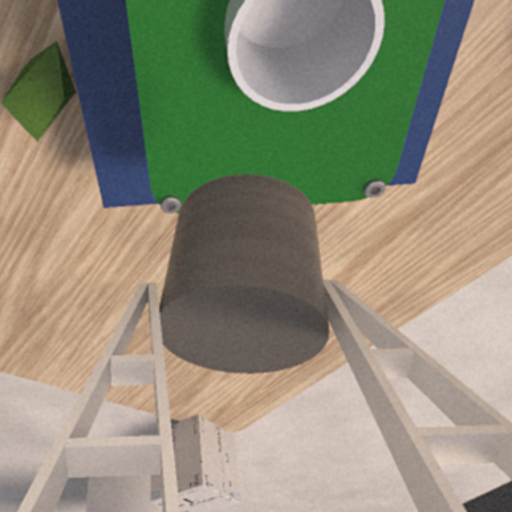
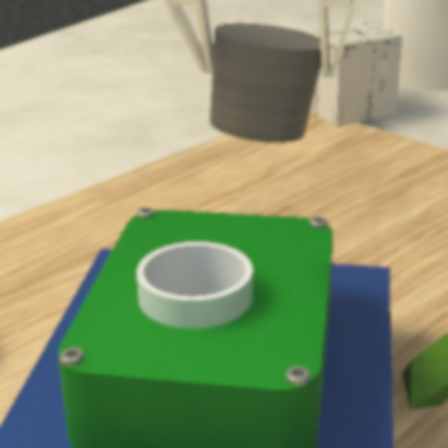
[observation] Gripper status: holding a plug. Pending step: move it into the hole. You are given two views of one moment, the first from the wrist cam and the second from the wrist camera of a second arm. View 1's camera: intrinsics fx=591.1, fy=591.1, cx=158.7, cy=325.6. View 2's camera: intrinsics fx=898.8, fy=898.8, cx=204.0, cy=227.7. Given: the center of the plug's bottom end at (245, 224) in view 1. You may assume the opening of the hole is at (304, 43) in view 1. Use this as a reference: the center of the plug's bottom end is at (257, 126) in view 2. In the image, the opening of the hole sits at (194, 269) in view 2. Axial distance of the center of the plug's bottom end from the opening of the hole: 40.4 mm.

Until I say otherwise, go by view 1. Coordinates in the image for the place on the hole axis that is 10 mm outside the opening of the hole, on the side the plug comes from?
(311, 67)
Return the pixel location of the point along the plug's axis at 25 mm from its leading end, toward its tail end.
(240, 326)
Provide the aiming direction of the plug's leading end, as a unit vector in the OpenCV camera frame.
[0.11, -0.85, 0.51]
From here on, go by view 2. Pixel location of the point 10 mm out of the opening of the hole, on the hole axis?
(193, 240)
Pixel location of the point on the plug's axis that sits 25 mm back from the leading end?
(269, 41)
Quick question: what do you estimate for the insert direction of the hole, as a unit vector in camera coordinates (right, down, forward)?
[0.02, 0.89, 0.46]
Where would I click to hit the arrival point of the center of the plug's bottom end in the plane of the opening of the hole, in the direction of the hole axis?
(256, 248)
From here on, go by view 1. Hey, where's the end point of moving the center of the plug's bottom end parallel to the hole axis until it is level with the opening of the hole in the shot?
(229, 110)
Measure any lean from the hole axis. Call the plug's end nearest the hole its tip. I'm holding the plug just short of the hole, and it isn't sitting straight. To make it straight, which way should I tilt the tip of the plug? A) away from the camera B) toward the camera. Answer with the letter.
A
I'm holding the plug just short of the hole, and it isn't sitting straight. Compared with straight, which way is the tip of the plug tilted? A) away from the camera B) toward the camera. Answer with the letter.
B
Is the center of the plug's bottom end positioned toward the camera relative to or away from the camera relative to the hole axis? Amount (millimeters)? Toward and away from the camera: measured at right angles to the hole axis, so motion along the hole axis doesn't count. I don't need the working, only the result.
away, 11.1 mm
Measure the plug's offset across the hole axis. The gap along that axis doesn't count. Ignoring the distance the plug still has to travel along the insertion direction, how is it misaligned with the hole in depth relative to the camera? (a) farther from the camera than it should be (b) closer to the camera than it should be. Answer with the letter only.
a
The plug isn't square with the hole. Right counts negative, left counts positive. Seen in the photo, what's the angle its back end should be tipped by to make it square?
-8.5°
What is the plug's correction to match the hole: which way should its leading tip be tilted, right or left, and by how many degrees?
Left, 8.5 degrees
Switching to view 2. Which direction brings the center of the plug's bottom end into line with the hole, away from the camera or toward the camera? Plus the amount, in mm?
toward, 12.7 mm
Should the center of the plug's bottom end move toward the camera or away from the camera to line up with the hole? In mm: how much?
toward, 12.7 mm
